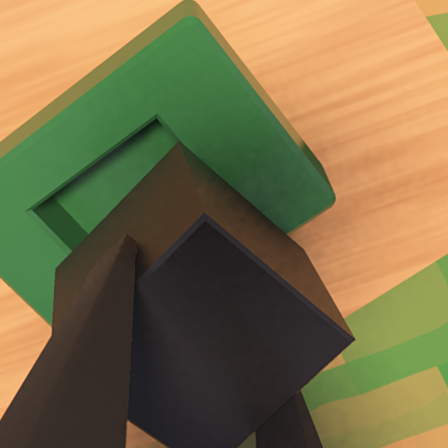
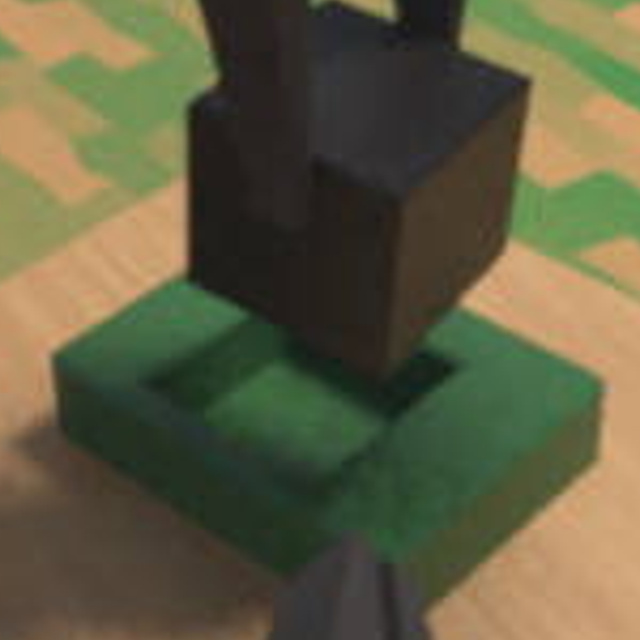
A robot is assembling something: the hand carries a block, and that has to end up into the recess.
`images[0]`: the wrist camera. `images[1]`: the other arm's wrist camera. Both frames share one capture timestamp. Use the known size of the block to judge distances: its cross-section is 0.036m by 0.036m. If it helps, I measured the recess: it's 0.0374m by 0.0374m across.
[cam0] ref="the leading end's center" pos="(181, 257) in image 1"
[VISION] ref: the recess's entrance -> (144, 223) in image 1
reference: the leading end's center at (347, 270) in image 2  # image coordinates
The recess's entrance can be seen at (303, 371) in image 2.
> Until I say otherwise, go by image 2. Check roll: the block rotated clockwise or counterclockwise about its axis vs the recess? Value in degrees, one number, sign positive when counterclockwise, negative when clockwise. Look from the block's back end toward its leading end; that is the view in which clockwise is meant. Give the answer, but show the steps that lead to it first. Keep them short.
Across its leading end, its midline runs from (257, 227) to (442, 316)
Matched to the recess, that would run from (266, 219) to (433, 324)
So it's rolled about 8° counterclockwise
=> +8
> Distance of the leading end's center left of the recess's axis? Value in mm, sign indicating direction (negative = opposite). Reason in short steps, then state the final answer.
Leading end at (347, 270), recess at (303, 371)
Gap along the axis ≈ 25.9 mm
Pushed straight in, it lands at (349, 398)
Its miss has a component of 45.4 px right
Scale that way ≈ 6.04 px/mm
Offset = 45.4 / 6.04 = 7.5 mm
=> -7.5
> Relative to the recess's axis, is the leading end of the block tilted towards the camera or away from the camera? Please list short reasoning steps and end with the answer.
If it were straight, the block would be seen about 54° from end-on
It's seen about 49° from end-on
Its back end leans 54 - 49 = 5° towards the camera, so its leading end points away from the camera
=> away
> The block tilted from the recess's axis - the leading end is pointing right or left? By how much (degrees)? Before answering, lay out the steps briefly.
Leading end at (347, 270)
30 mm back along its center line: (361, 115)
If it were straight, that would be at (345, 104)
The difference has a component of 14.9 px right
At about 6.89 px/mm, that's 14.9 / 6.89 = 2.2 mm
Its back end leans asin(2.2 / 30) = 4° that way, so its leading end points left
=> left, 4°
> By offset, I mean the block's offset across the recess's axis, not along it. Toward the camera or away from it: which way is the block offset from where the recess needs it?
Toward
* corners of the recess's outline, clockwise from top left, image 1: (31, 212), (156, 119), (254, 234), (132, 316)
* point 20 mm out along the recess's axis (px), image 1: (141, 268)
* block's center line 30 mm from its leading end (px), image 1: (202, 339)
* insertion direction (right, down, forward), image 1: [-0.03, -0.42, 0.91]
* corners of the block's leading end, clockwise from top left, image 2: (191, 284), (317, 174), (498, 257), (382, 380)
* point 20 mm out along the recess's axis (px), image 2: (300, 275)
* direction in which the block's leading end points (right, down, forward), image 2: [-0.06, 0.76, 0.65]
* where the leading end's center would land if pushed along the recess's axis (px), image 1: (179, 199)
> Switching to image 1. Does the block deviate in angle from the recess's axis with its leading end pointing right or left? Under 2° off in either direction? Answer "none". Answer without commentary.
left
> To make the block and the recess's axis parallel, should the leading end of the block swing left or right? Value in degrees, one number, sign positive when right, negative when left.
+6
